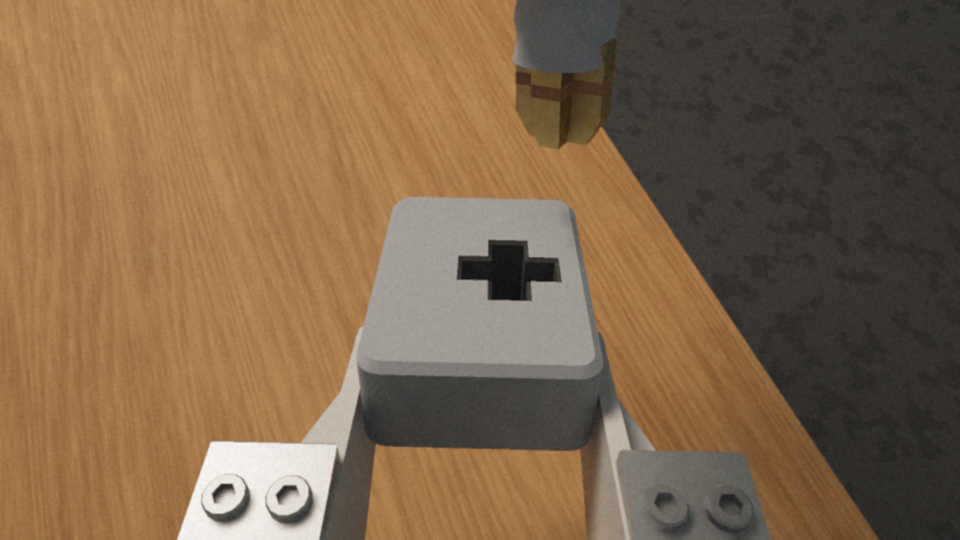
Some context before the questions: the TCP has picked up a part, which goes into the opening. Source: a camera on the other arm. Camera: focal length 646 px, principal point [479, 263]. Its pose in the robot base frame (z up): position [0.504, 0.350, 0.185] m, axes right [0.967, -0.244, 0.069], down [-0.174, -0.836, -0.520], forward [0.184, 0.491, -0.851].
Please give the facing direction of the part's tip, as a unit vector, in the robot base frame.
[-0.02, -0.43, -0.90]

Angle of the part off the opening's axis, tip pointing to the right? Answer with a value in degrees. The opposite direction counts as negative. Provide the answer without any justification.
2.4

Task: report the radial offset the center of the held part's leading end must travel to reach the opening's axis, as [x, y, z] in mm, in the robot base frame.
[-14.2, -14.6, 7.0]

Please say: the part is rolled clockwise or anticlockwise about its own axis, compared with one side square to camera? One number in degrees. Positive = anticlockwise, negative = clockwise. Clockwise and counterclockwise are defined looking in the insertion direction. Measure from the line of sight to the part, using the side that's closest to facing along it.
-21.4

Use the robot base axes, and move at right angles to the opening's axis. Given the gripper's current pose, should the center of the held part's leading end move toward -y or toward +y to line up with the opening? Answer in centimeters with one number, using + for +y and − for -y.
-1.46

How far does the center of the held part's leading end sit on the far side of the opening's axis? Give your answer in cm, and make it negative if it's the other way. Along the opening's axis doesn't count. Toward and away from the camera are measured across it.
2.01

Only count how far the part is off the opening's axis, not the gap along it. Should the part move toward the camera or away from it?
toward

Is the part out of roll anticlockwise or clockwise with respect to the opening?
clockwise

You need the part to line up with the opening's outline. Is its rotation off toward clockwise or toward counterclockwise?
It's off toward clockwise.
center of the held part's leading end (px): [560, 136]
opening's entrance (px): [508, 268]
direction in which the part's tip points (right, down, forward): [0.02, 0.83, 0.55]
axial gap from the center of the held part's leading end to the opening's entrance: 1.64 cm
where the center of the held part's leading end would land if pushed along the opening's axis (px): [553, 212]
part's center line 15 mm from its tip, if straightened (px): [568, 55]
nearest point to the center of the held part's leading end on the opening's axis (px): [513, 186]
